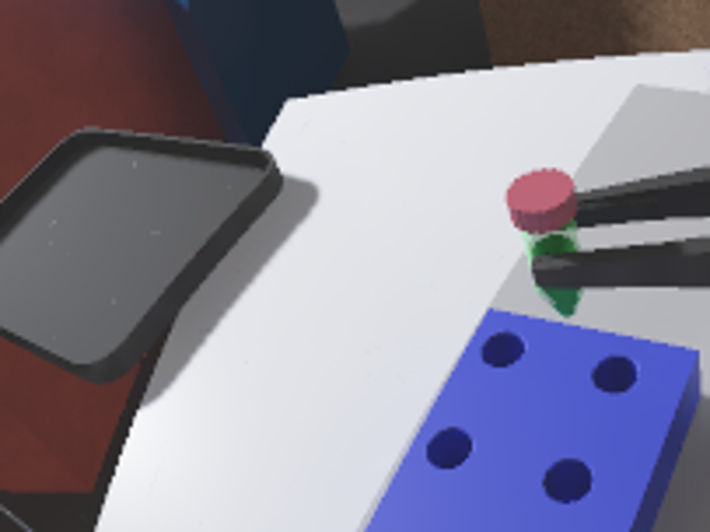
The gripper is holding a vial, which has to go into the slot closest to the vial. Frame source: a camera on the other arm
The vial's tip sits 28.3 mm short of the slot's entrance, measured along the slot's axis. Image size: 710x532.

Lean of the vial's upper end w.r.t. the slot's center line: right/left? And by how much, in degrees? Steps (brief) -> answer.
Tip at [568, 314]
30 mm back along its center line: [549, 232]
If it were straight, that would be at [549, 232]
The difference has a component of 0.1 px right
At about 4.07 px/mm, that's 0.1 / 4.07 = 0.0 mm
Its upper end leans asin(0.0 / 30) = 0° that way
Answer: 0°
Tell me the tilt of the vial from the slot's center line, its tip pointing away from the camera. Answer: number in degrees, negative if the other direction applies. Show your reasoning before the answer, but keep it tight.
If it were straight, the vial would be seen about 43° from end-on
It's seen about 44° from end-on
Its upper end leans 44 - 43 = 1° away from the camera, so its tip points towards the camera
Answer: -1
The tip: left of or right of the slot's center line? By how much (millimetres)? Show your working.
Tip at [568, 314], slot at [616, 373]
Gap along the axis ≈ 28.3 mm
Pushed straight in, it lands at [584, 378]
Its miss has a component of 31.4 px left
Scale that way ≈ 3.36 px/mm
Offset = 31.4 / 3.36 = 9.3 mm
Answer: 9.3 mm left
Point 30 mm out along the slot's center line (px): [602, 305]
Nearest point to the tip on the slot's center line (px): [603, 309]
